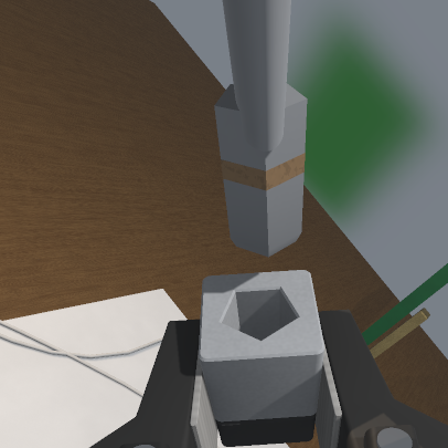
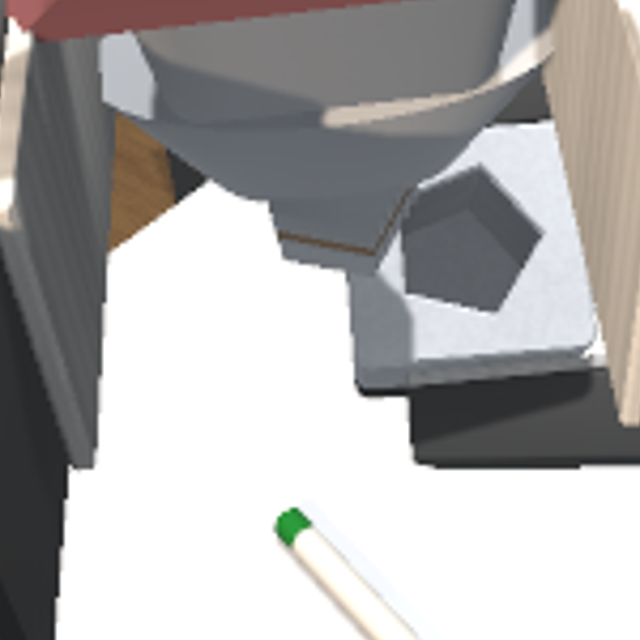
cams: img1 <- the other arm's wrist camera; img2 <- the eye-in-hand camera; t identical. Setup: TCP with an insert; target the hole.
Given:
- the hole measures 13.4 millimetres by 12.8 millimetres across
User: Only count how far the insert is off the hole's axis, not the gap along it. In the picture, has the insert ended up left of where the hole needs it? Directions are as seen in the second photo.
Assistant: Yes
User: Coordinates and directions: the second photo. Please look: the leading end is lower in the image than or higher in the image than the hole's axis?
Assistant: higher
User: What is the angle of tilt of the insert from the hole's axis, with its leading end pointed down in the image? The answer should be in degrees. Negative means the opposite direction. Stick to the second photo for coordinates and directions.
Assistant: 0
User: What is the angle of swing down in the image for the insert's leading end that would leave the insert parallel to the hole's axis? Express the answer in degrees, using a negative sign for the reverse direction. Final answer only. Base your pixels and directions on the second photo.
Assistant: 0
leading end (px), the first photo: [265, 238]
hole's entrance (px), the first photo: [258, 310]
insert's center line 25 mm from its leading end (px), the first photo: [258, 61]
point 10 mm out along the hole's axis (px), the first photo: [255, 262]
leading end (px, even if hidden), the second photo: [340, 213]
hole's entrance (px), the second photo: [464, 241]
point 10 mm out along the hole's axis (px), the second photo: [472, 218]
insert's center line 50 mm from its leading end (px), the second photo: [326, 22]
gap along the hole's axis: 7 mm
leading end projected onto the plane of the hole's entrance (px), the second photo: [342, 229]
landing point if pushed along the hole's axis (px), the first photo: [266, 270]
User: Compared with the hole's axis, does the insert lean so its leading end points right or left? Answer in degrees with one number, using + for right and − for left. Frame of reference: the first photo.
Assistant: 0
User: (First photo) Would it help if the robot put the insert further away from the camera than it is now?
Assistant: No
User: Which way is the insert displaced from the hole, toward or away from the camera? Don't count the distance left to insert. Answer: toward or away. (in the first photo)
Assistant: away
